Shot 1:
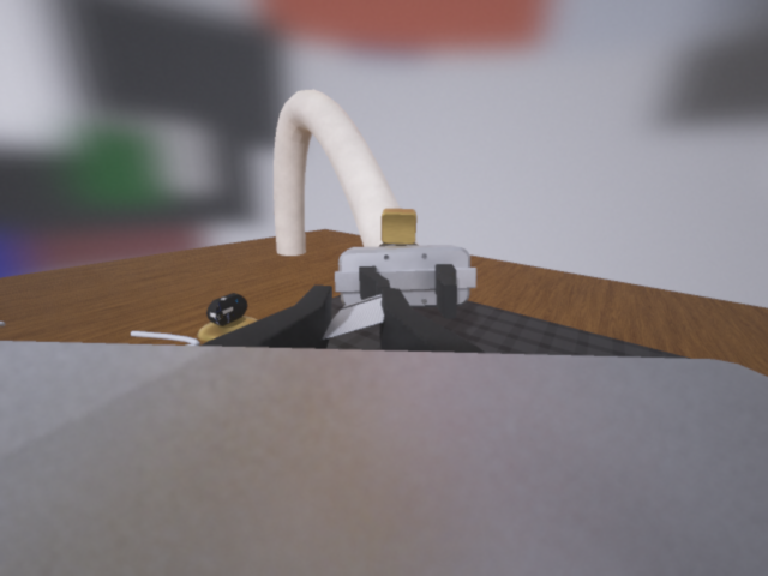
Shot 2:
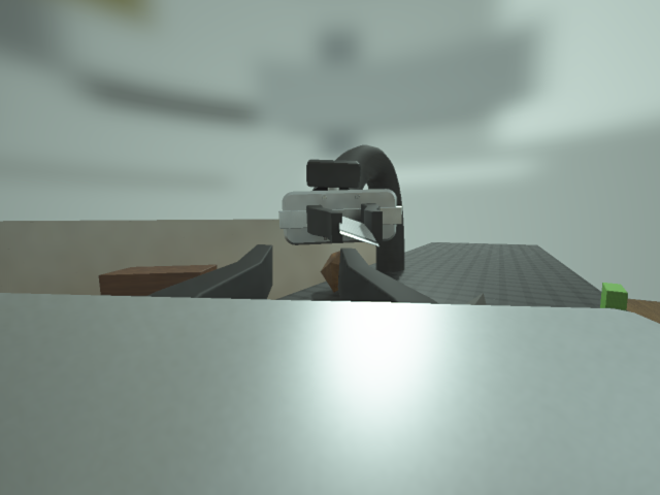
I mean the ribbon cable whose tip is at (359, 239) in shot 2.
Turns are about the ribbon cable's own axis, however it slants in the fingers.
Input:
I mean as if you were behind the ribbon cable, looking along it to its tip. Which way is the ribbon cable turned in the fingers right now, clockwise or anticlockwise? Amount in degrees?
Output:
20° anticlockwise
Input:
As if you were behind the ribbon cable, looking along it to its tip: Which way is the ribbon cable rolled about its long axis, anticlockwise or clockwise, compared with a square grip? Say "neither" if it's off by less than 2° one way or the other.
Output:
anticlockwise
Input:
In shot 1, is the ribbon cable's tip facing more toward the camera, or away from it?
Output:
away
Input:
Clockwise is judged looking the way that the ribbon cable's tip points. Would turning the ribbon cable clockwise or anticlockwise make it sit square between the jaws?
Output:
clockwise
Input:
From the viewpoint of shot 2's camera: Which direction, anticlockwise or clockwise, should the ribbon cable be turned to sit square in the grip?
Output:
anticlockwise
